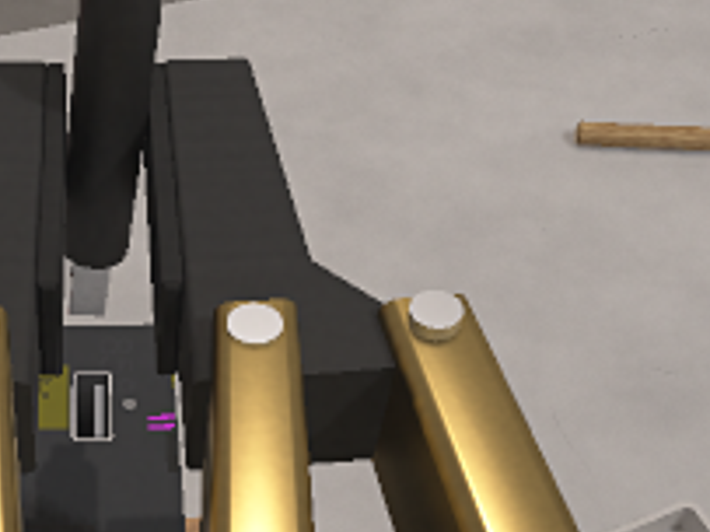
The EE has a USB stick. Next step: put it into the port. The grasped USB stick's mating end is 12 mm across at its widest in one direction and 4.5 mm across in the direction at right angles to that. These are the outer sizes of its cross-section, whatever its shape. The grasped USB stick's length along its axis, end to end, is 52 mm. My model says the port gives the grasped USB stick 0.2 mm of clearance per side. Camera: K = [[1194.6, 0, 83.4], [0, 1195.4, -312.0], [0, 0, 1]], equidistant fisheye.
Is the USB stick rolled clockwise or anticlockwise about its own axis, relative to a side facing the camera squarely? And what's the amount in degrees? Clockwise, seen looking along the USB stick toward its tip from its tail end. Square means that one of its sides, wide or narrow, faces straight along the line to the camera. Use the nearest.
Anticlockwise, 5°
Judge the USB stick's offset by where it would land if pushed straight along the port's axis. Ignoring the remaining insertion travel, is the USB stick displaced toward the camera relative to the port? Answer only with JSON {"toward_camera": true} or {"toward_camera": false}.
{"toward_camera": true}
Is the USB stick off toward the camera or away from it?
toward
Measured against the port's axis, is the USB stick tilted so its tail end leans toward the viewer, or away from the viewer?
Toward
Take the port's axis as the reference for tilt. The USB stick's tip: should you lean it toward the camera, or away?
toward
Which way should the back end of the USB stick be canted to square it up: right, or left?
It should be canted left.
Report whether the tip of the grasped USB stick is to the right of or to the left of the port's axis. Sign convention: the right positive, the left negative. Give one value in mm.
-1
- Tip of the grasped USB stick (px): [86, 281]
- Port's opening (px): [92, 406]
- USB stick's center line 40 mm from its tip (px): [115, 32]
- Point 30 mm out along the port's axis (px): [91, 261]
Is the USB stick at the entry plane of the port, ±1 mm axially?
No
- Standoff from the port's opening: 29 mm
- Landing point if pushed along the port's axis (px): [88, 419]
